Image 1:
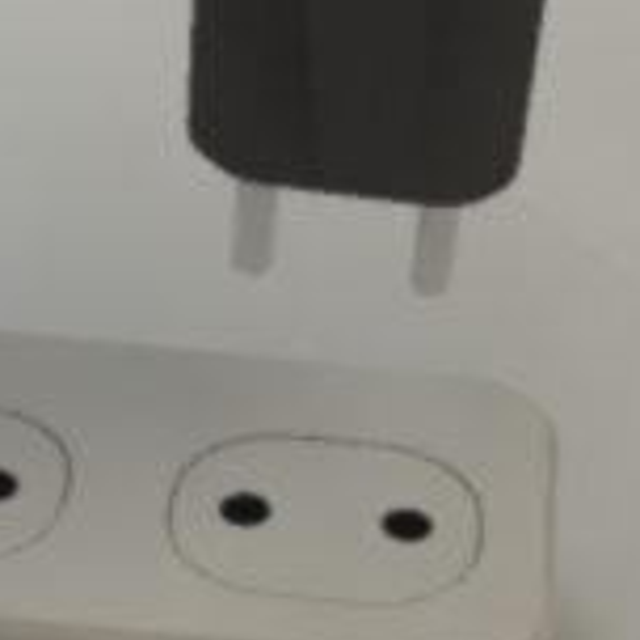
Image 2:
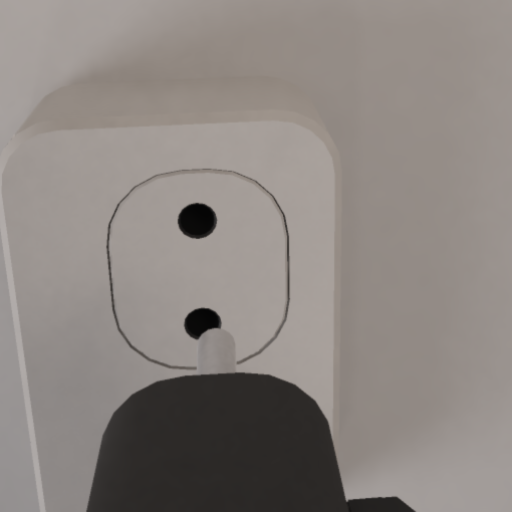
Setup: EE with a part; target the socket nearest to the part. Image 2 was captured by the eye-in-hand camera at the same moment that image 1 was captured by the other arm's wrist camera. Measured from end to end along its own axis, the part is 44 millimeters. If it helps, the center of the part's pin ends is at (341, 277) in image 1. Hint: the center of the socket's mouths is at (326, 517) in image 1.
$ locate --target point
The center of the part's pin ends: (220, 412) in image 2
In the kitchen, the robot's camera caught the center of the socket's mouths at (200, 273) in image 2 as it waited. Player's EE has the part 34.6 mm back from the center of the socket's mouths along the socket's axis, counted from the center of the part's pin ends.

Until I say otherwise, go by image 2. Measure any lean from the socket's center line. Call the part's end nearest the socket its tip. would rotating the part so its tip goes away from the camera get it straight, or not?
no
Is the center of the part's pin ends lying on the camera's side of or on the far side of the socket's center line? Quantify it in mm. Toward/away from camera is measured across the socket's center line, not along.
0.2 mm to the camera's side
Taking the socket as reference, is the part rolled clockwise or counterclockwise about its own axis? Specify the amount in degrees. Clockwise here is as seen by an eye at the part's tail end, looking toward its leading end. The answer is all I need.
0.3° counterclockwise
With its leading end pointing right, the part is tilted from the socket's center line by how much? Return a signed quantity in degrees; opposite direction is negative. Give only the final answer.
1.1
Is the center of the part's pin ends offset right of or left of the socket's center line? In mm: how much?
2.3 mm right
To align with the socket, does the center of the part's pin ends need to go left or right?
left
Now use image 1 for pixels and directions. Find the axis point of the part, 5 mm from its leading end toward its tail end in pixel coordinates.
(345, 236)
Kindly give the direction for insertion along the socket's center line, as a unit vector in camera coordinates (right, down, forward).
[-0.09, 0.69, 0.72]
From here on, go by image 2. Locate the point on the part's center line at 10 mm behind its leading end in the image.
(220, 471)
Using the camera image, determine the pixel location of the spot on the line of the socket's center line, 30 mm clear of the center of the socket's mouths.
(200, 390)
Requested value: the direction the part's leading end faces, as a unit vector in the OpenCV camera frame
[-0.05, -0.27, 0.96]
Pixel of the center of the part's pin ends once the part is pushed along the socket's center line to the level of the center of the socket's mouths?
(214, 272)
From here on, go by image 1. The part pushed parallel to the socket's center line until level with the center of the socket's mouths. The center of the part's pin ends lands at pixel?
(326, 530)
